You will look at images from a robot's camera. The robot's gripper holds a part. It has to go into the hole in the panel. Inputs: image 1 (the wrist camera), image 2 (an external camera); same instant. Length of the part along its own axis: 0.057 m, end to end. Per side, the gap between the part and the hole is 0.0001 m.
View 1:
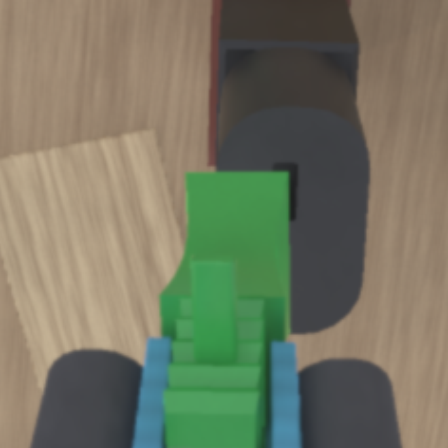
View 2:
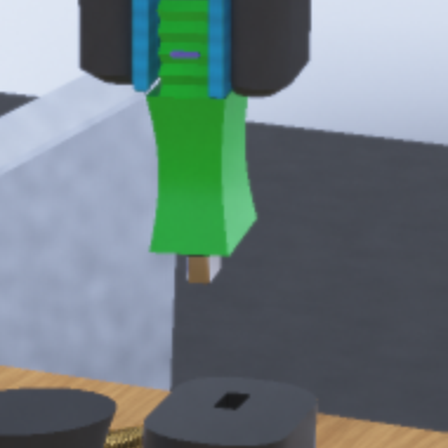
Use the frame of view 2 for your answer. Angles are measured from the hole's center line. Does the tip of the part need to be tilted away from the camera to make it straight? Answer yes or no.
no
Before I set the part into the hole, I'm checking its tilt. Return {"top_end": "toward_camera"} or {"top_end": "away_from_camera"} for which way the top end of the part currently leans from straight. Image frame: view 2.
{"top_end": "toward_camera"}
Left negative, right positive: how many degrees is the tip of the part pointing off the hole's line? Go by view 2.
3°
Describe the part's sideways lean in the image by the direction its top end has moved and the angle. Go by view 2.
Left, 3°
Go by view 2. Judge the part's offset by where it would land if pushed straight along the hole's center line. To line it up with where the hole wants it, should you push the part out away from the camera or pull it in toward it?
Pull in
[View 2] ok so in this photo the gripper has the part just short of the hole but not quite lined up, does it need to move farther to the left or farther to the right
farther to the right
